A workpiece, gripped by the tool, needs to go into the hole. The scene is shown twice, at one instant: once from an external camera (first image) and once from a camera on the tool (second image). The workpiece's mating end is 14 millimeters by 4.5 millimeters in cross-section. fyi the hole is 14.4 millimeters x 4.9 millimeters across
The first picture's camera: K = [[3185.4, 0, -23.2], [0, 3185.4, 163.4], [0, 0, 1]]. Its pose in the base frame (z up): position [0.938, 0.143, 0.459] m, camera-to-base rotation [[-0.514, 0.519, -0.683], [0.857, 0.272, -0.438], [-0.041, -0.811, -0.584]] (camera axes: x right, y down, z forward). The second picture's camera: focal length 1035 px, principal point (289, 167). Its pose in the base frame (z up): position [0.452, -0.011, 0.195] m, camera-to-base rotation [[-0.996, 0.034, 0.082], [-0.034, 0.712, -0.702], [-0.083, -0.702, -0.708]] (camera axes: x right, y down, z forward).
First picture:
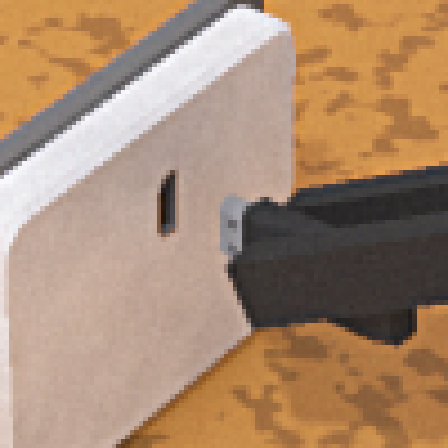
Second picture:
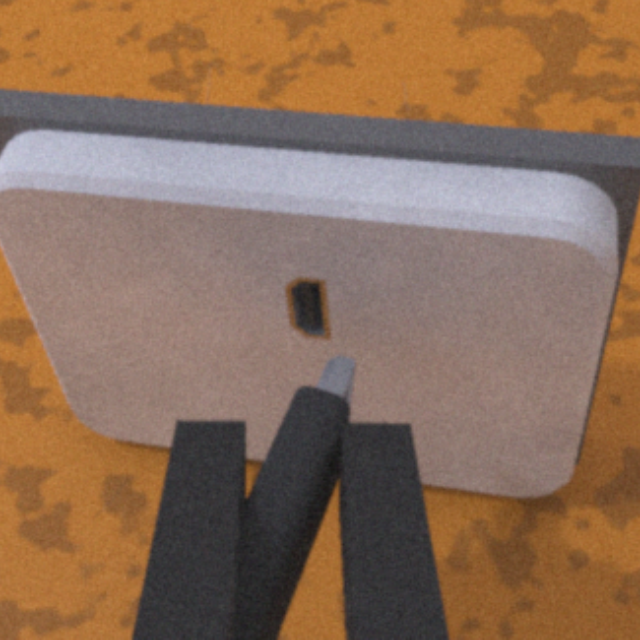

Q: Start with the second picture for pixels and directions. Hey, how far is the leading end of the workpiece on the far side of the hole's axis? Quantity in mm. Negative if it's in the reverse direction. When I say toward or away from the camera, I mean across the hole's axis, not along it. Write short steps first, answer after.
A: The second picture: leading end at (339, 383), hole at (307, 308)
The first picture: leading end at (226, 226), hole at (167, 205)
Let g be the gap along the axis, d the offset away from the second picture's camera, and s the offset to the right in the second picture
s ≈ 7.5 mm
In the second picture it looks 10.4 mm out along the axis: 0.81 g + 0.58 d - 0.02 s = 10.4
In the first picture it looks -1.1 mm across the axis (down is positive): 0.84 d - 0.54 s = -1.1
Solving: g = 10.5 mm, d = 3.5 mm
So: 3.5

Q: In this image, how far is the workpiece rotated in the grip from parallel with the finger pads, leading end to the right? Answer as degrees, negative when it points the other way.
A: 19

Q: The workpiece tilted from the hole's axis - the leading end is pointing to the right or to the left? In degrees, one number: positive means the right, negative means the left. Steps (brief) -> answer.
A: Leading end at (339, 383)
30 mm back along its center line: (272, 543)
If it were straight, that would be at (304, 565)
The difference has a component of 35.5 px to the left
At about 7.21 px/mm, that's 35.5 / 7.21 = 4.9 mm
Its back end leans asin(4.9 / 30) = 9° that way, so its leading end points to the right
So: 9

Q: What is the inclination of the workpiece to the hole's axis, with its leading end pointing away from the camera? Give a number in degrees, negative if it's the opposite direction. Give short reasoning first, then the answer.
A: If it were straight, the workpiece would be seen about 58° from end-on
It's seen about 52° from end-on
Its back end leans 58 - 52 = 6° nearer to the camera, so its leading end points further from the camera
So: 6
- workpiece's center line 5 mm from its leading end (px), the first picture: (242, 234)
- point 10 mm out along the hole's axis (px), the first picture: (205, 222)
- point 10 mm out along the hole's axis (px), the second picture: (296, 359)
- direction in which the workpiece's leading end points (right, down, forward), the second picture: [0.34, -0.59, 0.73]
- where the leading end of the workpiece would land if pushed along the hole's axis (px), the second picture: (349, 330)
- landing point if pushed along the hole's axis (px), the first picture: (187, 209)

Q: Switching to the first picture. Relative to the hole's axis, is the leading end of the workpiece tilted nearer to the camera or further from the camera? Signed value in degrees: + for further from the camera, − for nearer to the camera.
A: 11

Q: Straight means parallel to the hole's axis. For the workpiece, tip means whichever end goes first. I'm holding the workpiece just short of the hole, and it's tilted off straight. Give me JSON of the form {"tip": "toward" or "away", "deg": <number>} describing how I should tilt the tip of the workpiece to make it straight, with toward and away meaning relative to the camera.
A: {"tip": "toward", "deg": 11}
